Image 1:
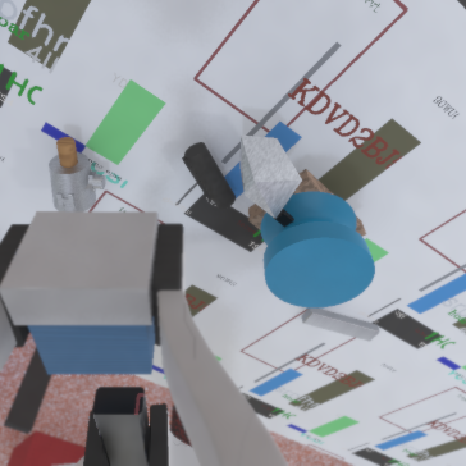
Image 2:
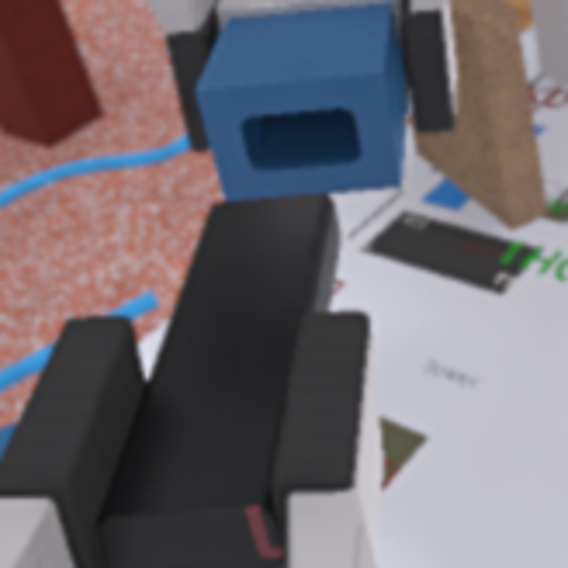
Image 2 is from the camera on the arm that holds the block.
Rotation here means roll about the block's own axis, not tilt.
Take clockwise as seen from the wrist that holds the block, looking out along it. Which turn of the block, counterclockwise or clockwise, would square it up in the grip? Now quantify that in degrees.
5 degrees clockwise
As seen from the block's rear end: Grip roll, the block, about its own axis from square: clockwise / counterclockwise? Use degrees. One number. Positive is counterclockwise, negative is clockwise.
5
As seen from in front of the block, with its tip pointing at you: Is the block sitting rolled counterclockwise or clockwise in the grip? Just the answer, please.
clockwise
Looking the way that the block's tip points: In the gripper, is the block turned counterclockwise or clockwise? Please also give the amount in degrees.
5 degrees counterclockwise
